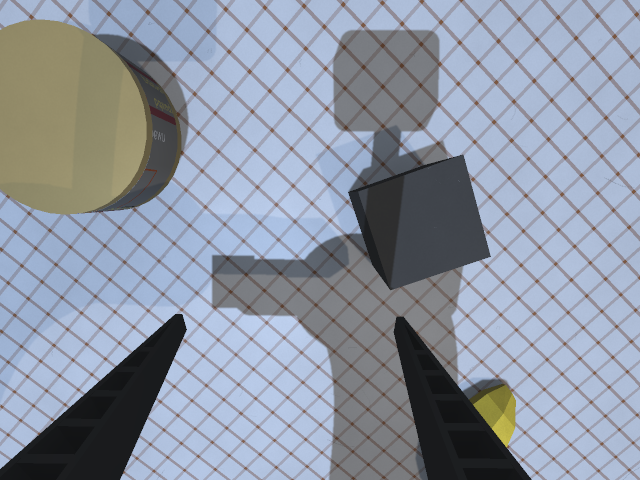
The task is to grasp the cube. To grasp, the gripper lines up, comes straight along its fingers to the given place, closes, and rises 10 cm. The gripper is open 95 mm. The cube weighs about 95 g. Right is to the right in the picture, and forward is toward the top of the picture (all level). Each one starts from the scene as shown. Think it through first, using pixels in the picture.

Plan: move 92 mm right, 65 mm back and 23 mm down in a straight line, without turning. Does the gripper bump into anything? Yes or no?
Path of the gripper's tip: [289, 323] to [459, 414]
Height above the table: 51 mm to 28 mm
Nothing is in the way.
Answer: No

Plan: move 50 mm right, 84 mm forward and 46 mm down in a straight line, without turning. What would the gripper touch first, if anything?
Path of the gripper's tip: [289, 323] to [384, 146]
Height above the table: 51 mm to 5 mm
After 18 mm, a finger hits the cube at [411, 281].
Answer: The cube

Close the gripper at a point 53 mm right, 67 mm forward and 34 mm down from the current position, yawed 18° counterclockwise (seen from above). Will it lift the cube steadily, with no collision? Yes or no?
Open fingertips: [309, 203] and [483, 148]
Their height above the table: 17 mm
Way in: clear.
The fingers overlap it by 34 mm from their tips.
Width at the pads: 47 mm
Once gripped, the pads press on it head-on.
Weight: about 95 g
Center of mass: [409, 220]
The pads can hold that.
Answer: Yes

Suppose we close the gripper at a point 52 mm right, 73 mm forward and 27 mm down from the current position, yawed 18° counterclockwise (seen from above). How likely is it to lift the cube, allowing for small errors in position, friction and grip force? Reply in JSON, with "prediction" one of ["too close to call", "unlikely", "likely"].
Open fingertips: [305, 191] and [488, 132]
Their height above the table: 24 mm
Way in: clear.
The fingers overlap it by 26 mm from their tips.
Width at the pads: 47 mm
Once gripped, the pads press on it head-on.
Weight: about 95 g
Center of mass: [409, 220]
The pads can hold that.
Answer: {"prediction": "likely"}

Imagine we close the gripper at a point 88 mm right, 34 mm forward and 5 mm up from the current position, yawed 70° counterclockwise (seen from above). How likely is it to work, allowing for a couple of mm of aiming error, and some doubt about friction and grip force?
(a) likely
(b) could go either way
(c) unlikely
Open fingertips: [451, 351] and [551, 141]
Their height above the table: 56 mm
Way in: clear.
Between the pads: nothing. They close 8 mm short of it.
Answer: c
